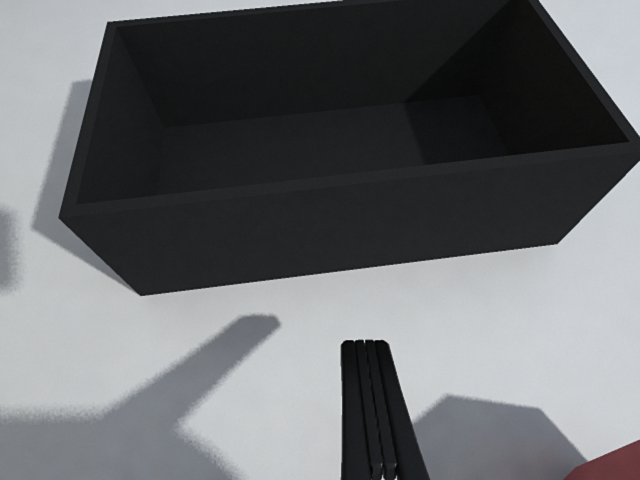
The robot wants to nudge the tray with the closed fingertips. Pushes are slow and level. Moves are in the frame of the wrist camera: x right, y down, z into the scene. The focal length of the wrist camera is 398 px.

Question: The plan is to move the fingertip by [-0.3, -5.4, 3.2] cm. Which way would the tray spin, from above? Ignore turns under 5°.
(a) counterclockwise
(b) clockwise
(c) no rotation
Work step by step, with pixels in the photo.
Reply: The push goes from [364, 345] to [344, 166].
In the photo, it goes mostly up.
The center of mass is at [337, 148]. Projected to the push's height, it's at [338, 117].
The push's line passes through the center of mass.
Pushing up, through the center of mass, slides it with almost no turn.
Answer: c

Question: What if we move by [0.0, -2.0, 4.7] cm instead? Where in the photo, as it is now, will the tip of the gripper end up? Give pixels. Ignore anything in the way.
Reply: [350, 262]

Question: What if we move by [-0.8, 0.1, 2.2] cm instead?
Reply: [330, 330]

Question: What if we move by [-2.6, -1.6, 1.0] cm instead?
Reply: [272, 281]

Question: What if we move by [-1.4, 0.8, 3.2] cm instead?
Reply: [313, 343]

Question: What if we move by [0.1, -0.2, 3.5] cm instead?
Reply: [356, 312]

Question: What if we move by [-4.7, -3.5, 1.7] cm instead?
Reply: [208, 218]

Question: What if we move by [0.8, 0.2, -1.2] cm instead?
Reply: [402, 368]
